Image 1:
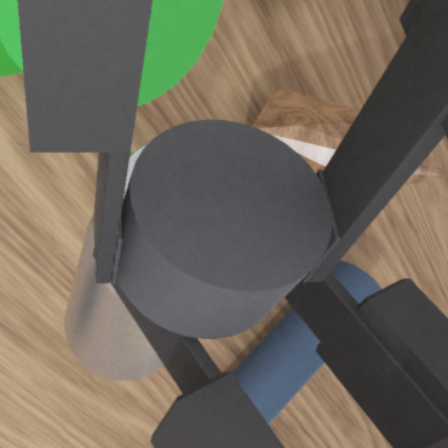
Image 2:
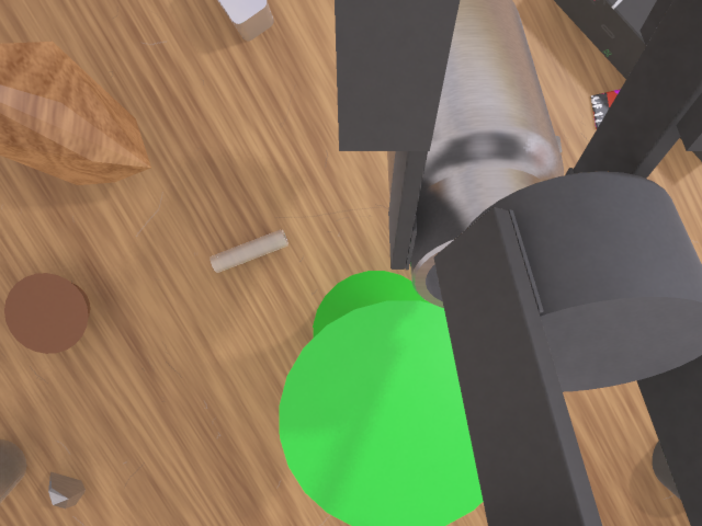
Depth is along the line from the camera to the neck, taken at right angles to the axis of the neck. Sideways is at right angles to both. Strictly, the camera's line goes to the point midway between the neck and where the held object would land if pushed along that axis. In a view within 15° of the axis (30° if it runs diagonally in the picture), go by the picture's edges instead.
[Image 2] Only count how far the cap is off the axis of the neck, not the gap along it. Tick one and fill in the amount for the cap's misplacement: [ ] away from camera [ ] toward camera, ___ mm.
Toward camera, 12.8 mm
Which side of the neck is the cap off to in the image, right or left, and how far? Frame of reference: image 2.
Right, 15.0 mm
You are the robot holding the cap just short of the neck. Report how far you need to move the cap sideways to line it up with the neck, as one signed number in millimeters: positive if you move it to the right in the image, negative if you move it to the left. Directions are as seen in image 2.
-15.0 mm
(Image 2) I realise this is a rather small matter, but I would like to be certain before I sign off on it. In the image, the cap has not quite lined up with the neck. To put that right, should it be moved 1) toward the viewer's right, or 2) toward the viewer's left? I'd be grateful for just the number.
2
